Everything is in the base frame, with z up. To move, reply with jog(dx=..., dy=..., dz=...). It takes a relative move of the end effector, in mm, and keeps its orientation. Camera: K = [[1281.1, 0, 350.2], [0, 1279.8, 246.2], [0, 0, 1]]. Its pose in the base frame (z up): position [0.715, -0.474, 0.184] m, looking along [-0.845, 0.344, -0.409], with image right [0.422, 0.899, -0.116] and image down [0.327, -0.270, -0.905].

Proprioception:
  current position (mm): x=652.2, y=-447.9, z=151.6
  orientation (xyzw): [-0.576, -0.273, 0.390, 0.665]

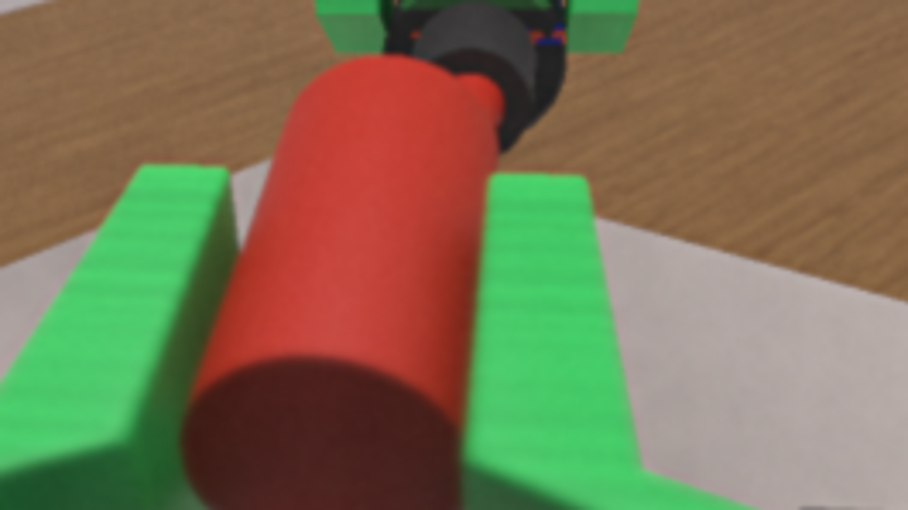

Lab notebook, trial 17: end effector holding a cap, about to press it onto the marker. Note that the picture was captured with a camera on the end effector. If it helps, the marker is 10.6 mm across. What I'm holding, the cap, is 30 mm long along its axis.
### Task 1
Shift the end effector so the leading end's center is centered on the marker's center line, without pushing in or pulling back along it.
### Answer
jog(dx=2.5, dy=4.1, dz=-2.2)
